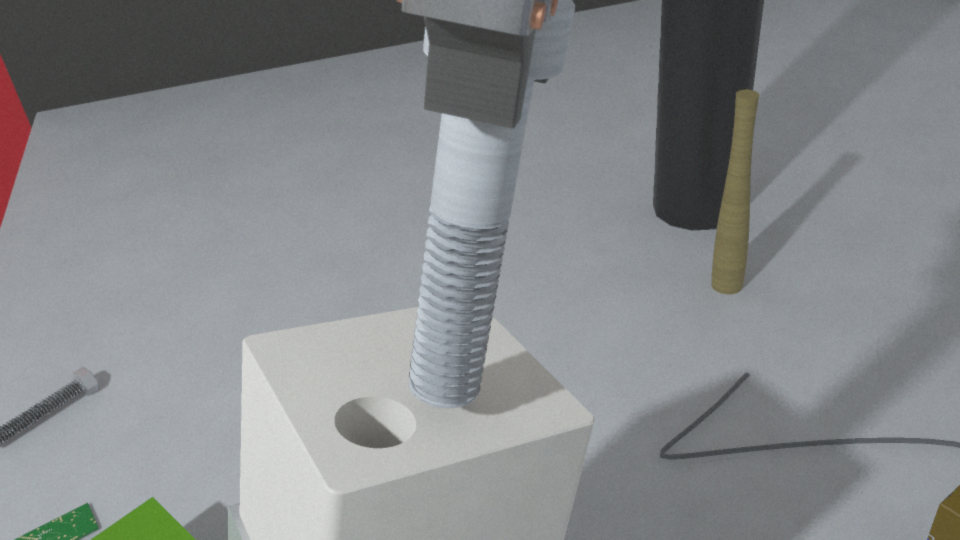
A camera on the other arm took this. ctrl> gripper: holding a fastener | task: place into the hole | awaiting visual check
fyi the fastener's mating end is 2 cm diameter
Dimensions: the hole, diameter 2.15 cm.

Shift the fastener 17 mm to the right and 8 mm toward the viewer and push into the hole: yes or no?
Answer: No. That move goes the wrong way. Move the fastener 17 mm to the left and 8 mm toward the viewer. Then guide it straight in.

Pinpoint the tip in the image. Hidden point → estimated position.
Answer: x=443, y=387

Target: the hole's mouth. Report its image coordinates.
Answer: x=375, y=421

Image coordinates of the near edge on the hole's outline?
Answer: x=370, y=448

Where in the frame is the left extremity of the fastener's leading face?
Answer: x=410, y=383

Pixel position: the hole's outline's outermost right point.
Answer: x=415, y=426

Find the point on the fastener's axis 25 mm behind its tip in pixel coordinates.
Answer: x=455, y=308

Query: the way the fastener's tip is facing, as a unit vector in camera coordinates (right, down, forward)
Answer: [-0.14, 0.87, 0.47]

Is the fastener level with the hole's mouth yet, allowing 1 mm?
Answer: No

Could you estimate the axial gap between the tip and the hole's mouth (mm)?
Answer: 8
